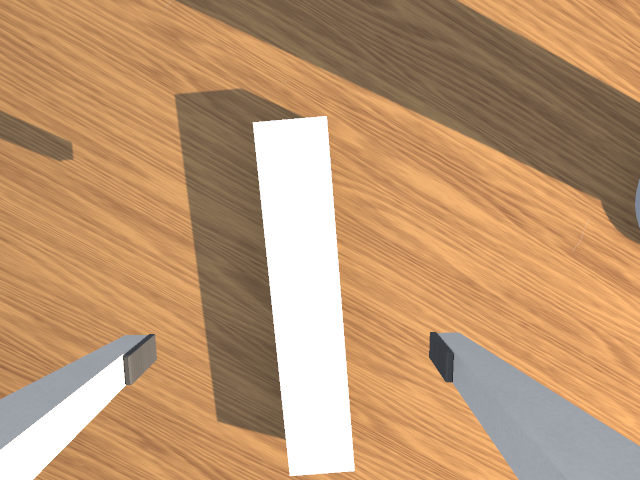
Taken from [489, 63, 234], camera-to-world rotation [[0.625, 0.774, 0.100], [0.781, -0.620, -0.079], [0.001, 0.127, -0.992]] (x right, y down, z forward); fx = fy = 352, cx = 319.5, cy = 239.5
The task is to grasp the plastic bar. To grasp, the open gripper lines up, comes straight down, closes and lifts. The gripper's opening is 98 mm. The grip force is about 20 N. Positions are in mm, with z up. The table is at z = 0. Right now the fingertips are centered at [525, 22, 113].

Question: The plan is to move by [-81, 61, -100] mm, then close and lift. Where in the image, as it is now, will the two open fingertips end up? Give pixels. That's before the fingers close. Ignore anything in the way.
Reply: [217, 117] and [379, 115]

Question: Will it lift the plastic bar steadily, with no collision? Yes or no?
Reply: No

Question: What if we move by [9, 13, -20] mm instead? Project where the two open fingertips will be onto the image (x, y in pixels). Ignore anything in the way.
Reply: [215, 322] and [450, 321]

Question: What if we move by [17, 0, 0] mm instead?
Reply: [188, 382] and [457, 380]
